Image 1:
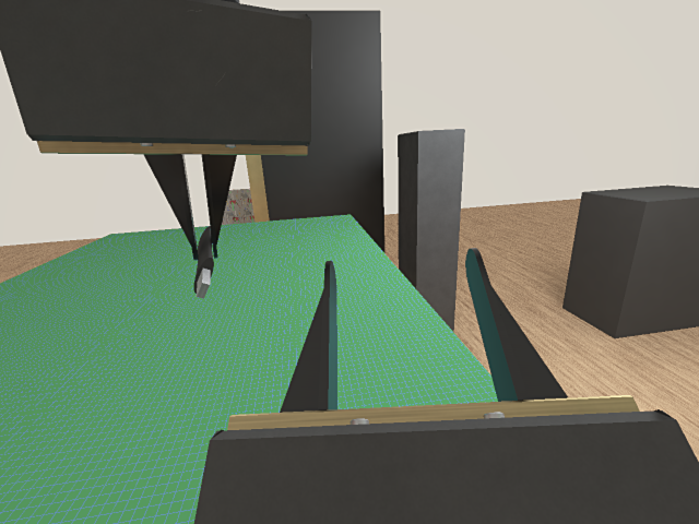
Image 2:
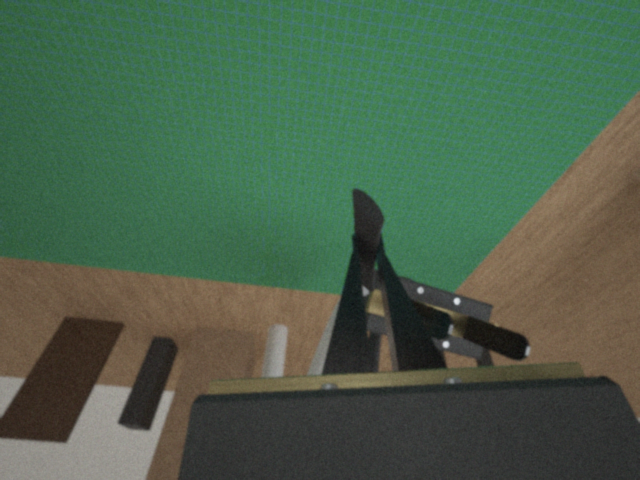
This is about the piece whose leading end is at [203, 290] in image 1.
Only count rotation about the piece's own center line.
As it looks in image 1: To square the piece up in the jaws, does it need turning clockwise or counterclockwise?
counterclockwise

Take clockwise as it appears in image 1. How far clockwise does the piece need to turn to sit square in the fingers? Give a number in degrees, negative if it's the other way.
-25

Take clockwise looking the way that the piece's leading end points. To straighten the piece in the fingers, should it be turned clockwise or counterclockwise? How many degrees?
clockwise, 25°

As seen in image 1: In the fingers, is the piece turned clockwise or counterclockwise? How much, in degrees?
clockwise, 25°
